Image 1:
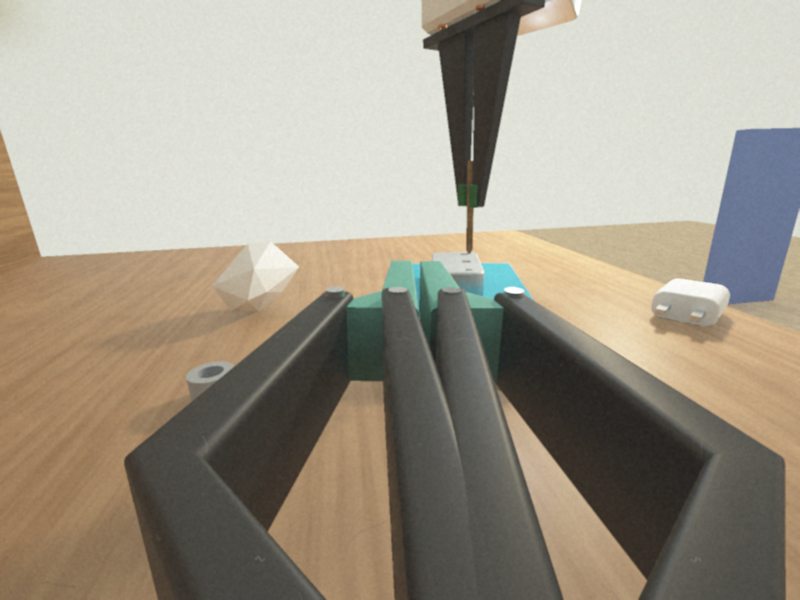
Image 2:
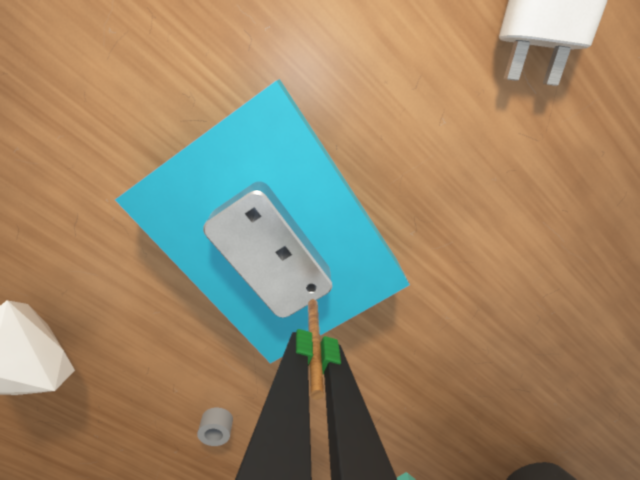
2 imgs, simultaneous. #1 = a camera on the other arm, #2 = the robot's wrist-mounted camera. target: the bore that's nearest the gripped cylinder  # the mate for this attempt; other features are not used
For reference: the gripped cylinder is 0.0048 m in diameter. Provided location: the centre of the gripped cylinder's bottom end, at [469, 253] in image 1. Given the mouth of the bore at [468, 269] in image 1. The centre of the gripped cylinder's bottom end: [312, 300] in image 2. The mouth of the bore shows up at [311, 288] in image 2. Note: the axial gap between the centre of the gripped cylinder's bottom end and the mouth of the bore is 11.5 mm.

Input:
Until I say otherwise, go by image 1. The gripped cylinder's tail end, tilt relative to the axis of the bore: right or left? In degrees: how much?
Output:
0 degrees
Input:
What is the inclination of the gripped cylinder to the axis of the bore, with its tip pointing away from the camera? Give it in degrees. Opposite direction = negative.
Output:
0
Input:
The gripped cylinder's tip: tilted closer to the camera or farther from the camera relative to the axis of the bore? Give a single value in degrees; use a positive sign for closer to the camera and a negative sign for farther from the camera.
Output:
0
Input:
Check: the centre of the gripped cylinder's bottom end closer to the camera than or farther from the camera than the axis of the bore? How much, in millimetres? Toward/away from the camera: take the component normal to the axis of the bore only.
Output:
0.2 mm closer
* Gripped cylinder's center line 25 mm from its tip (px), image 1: [470, 216]
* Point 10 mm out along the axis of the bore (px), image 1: [468, 255]
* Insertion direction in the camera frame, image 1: [0.03, 0.95, 0.32]
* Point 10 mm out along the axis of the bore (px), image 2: [311, 298]
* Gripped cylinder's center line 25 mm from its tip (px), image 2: [314, 331]
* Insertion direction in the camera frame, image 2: [-0.05, -0.41, 0.91]
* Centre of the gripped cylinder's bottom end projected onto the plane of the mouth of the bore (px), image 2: [312, 288]
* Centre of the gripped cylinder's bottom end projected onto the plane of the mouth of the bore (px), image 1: [468, 269]
